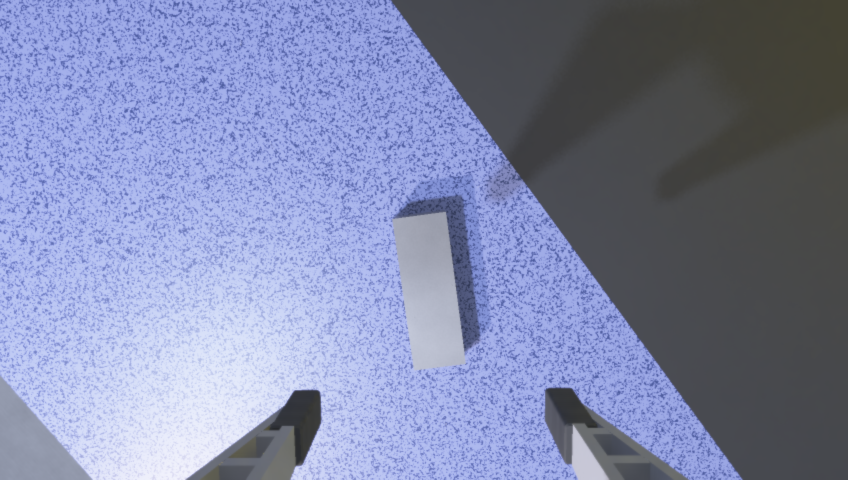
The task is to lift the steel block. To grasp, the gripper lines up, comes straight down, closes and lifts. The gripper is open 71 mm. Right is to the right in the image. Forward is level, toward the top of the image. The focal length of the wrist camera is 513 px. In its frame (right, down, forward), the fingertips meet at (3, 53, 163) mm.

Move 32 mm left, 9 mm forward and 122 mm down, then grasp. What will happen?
A finger hits the steel block on the way in.

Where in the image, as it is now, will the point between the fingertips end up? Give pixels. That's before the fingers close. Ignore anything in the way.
(373, 292)

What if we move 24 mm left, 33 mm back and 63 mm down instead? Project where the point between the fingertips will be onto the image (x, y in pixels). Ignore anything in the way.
(378, 414)

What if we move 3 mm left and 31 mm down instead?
(424, 370)
